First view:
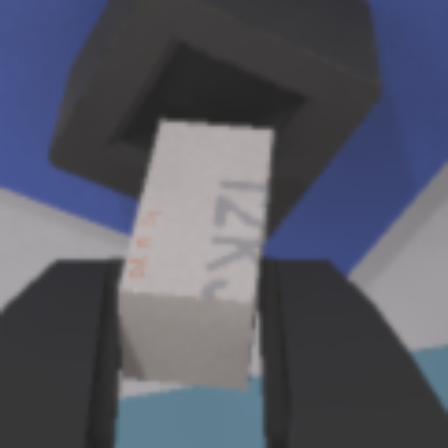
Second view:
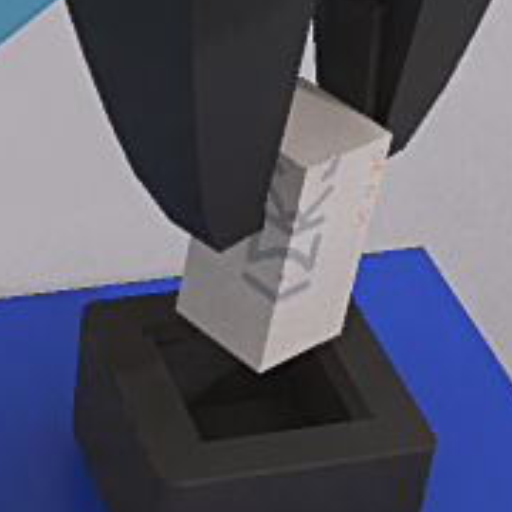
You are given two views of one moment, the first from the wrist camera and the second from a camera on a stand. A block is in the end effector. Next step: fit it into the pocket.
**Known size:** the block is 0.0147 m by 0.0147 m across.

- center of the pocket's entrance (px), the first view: [211, 127]
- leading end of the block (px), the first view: [215, 168]
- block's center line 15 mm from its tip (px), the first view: [201, 247]
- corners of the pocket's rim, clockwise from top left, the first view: [179, 50], [307, 106], [240, 197], [117, 148]
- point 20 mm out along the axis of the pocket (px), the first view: [203, 230]
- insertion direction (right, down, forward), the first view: [-0.01, -0.57, 0.82]
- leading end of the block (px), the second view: [257, 321]
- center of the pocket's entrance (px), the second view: [254, 370]
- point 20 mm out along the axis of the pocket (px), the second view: [272, 245]
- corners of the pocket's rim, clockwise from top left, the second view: [155, 331], [300, 313], [356, 411], [204, 432]
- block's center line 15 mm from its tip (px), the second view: [280, 223]
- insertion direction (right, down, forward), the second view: [-0.05, 0.79, 0.61]
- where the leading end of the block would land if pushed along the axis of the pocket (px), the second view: [250, 375]
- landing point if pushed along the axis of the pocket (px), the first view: [218, 126]
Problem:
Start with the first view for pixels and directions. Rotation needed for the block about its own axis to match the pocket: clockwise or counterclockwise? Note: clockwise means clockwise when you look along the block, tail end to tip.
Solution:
clockwise
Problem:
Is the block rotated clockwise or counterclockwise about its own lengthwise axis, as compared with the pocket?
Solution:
counterclockwise
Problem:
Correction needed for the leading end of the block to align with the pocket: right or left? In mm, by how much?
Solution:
1.0 mm left
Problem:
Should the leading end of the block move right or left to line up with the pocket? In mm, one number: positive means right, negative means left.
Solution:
-1.0
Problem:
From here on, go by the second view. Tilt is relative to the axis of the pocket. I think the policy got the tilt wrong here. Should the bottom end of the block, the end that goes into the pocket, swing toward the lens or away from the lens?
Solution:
away
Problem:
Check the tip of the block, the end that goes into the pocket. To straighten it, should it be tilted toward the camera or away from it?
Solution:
Away from it
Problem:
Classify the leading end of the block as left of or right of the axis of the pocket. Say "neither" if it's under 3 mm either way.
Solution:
neither
